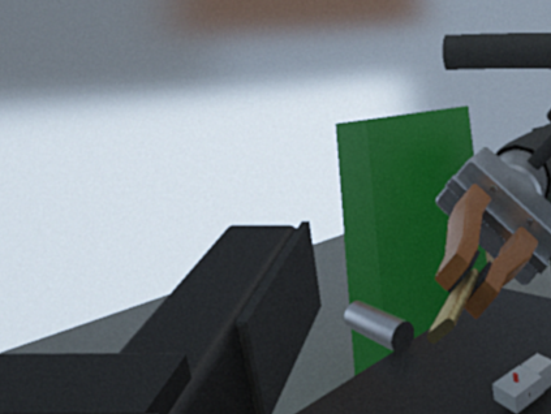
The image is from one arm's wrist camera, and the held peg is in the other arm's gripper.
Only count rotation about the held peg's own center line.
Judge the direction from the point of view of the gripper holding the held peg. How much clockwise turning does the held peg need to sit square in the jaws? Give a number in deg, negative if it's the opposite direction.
10

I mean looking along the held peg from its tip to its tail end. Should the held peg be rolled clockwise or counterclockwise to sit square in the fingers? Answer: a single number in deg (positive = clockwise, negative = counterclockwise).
-10

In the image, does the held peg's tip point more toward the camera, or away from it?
Toward

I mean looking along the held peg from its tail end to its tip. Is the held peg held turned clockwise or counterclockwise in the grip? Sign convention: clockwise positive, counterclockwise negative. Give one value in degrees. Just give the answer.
-10

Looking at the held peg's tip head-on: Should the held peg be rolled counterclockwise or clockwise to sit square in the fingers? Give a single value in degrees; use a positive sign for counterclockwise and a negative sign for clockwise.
10
